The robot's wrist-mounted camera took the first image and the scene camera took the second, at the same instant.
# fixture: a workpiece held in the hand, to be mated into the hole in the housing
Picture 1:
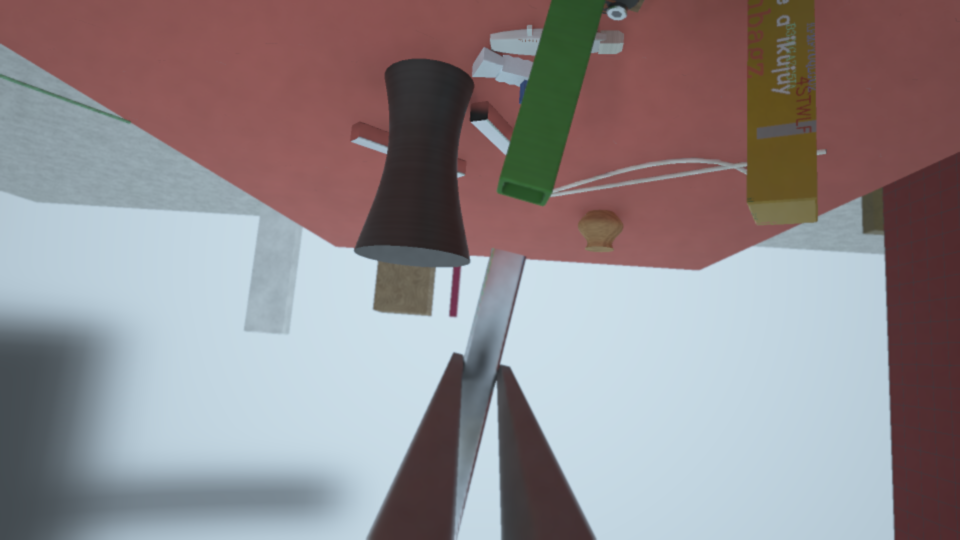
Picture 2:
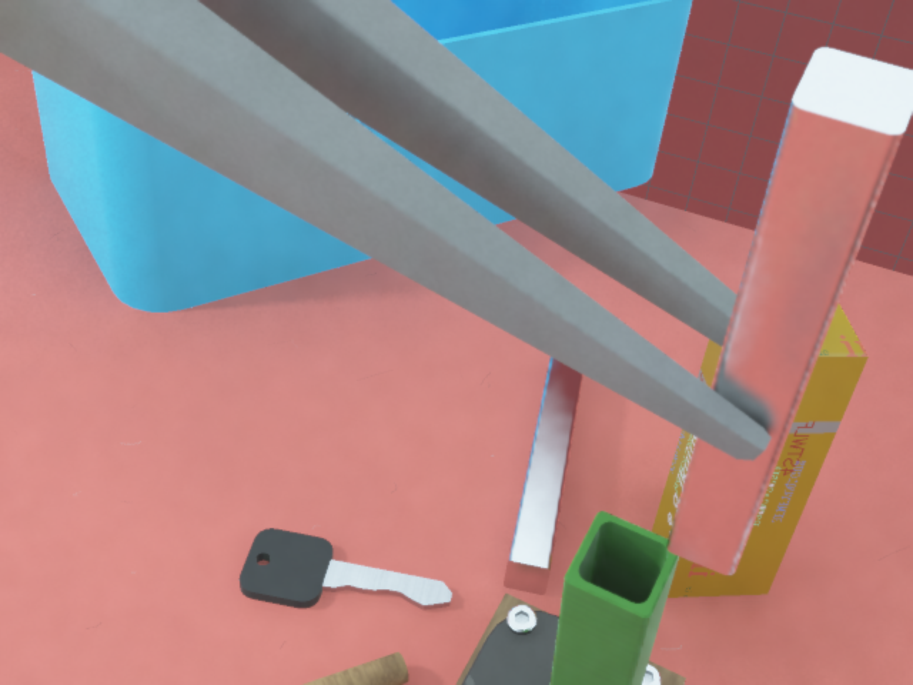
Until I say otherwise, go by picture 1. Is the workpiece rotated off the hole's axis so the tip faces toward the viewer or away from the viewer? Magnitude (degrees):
0 deg
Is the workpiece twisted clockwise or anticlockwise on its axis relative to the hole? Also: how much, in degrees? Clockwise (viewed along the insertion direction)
Anticlockwise, 2 deg
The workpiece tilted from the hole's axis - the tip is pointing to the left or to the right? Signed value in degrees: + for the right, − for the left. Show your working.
Tip at (508, 255)
50 mm back along its center line: (468, 412)
If it were straight, that would be at (464, 410)
The difference has a component of 4.9 px to the right
At about 3.3 px/mm, that's 4.9 / 3.3 = 1.5 mm
Its tail end leans asin(1.5 / 50) = 2° that way, so its tip points to the left
Answer: -2
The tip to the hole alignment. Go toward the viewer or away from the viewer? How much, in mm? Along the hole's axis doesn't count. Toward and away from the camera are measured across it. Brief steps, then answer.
Picture 1: tip at (508, 255), hole at (522, 193)
Picture 2: tip at (709, 535), hole at (623, 561)
Let g be the gap along the axis, d the offset away from picture 1's camera, and s the offset to the right in picture 1
s ≈ 0.9 mm
In picture 1 it looks 20.0 mm out along the axis: 0.95 g + 0.3 d = 20.0
In picture 2 it looks 12.3 mm across the axis (right is positive): 0.98 d + 0.18 s = 12.3
Solving: g = 17.1 mm, d = 12.4 mm
Answer: Toward, 12.4 mm
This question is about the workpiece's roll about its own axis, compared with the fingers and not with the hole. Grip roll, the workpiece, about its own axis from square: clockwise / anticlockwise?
Anticlockwise
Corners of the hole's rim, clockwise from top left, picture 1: (504, 180), (546, 193), (540, 204), (500, 193)
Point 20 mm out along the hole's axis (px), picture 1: (505, 256)
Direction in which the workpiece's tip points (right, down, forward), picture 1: [0.25, -0.96, 0.15]
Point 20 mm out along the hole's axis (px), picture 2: (636, 501)
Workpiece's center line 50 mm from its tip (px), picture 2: (778, 329)
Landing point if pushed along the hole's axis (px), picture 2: (693, 585)
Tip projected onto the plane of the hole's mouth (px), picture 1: (522, 205)
